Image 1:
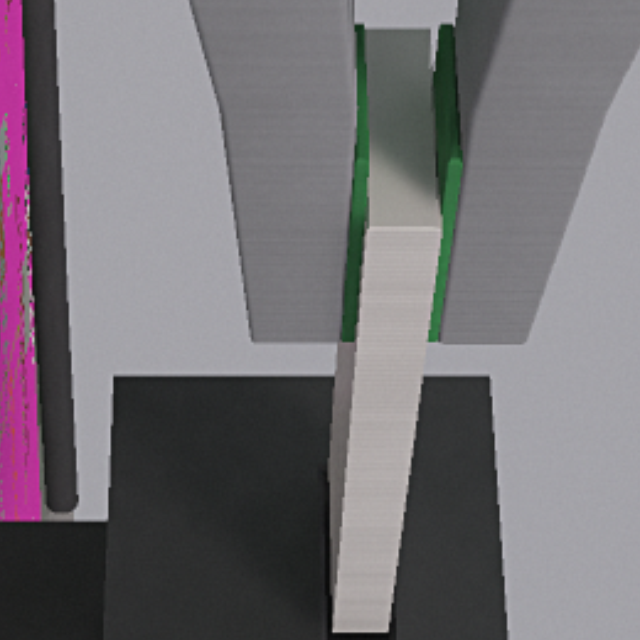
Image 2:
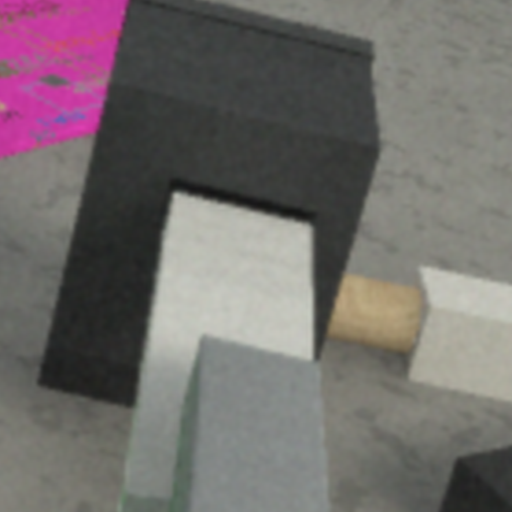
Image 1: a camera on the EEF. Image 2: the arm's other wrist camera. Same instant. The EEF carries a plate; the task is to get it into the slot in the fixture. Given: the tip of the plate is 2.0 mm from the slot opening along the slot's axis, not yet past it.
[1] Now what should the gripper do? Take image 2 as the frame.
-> It's lined up and straight, so guide it straight in.
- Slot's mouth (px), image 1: (356, 554)
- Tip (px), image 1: (357, 547)
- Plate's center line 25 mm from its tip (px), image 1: (371, 406)
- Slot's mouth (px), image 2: (236, 218)
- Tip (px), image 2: (237, 226)
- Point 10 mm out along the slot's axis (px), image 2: (233, 255)
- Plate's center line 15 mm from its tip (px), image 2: (233, 284)
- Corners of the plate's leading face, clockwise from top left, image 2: (174, 191), (310, 225), (300, 261), (165, 227)
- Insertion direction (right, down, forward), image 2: [0.05, -0.30, 0.95]
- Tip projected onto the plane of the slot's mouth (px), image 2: (238, 219)
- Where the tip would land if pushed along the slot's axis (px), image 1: (356, 557)
